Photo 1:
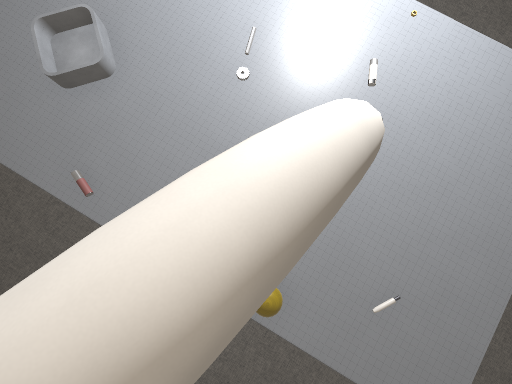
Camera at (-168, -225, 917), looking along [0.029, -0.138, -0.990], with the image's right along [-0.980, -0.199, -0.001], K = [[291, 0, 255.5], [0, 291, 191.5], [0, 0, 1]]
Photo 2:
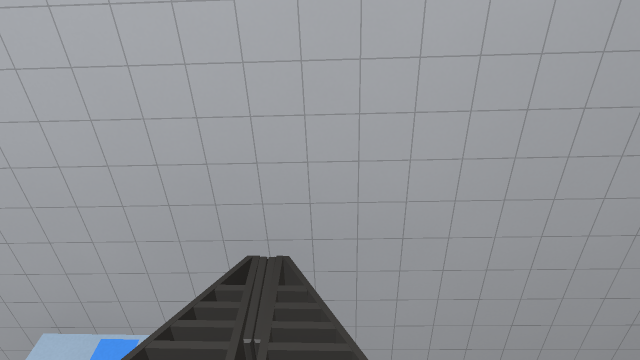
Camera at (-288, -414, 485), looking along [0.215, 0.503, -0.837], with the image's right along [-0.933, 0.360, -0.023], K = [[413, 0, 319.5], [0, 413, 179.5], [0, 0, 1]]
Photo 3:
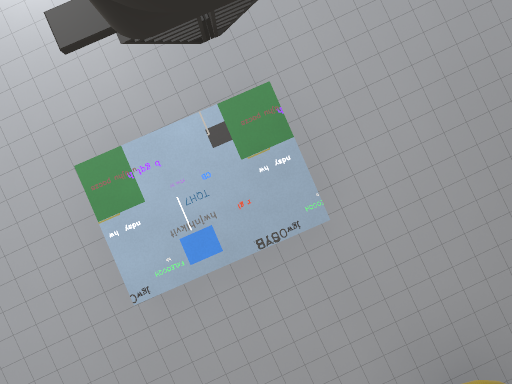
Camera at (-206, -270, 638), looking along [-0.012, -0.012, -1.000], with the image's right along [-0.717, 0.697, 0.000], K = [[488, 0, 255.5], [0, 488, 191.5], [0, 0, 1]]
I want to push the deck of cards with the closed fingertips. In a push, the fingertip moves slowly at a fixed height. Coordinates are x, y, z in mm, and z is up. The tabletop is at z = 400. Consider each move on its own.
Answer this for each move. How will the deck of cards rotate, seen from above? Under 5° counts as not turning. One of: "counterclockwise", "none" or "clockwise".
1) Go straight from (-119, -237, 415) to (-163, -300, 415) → clockwise
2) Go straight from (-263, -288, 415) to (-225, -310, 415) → counterclockwise
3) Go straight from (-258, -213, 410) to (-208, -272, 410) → none
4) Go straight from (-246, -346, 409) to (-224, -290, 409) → clockwise
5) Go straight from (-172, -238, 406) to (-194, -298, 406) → none
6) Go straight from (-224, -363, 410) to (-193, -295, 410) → none
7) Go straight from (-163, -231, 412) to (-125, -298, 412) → clockwise
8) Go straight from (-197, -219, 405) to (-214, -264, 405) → counterclockwise
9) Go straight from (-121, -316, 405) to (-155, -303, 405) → none
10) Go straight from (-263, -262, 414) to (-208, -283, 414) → none
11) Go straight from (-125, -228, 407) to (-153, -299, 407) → clockwise
